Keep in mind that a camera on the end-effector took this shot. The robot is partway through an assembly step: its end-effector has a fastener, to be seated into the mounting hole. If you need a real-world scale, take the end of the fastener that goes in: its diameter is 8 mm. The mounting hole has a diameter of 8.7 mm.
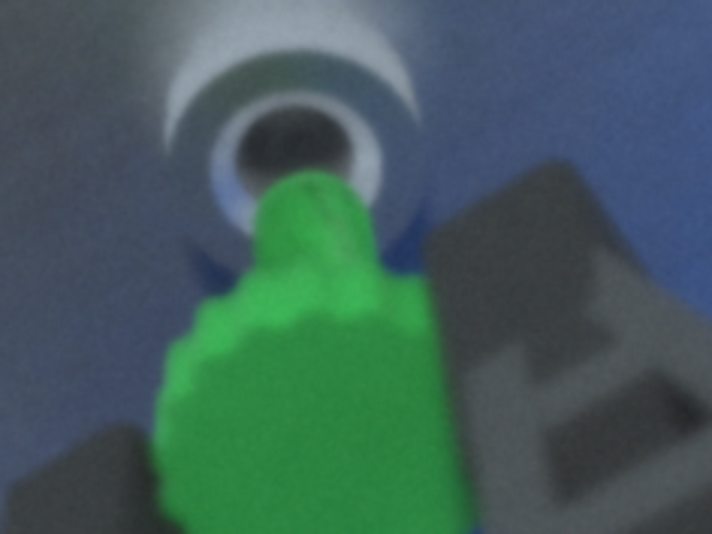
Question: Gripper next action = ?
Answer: Shift the fastener 0.0007 m left. Then push it straight in.
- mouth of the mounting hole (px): (296, 170)
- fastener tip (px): (311, 223)
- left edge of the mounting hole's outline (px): (235, 176)
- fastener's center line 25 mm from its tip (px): (329, 429)
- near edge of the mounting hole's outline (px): (289, 114)
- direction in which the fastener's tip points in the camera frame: [-0.03, -0.47, 0.88]
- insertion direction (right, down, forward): [-0.04, -0.47, 0.88]
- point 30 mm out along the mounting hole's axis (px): (318, 394)
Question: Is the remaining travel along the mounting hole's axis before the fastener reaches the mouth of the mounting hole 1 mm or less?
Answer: no
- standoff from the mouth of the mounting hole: 0.0090 m
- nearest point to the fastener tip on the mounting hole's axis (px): (301, 228)
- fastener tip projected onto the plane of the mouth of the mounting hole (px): (305, 166)
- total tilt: 1°
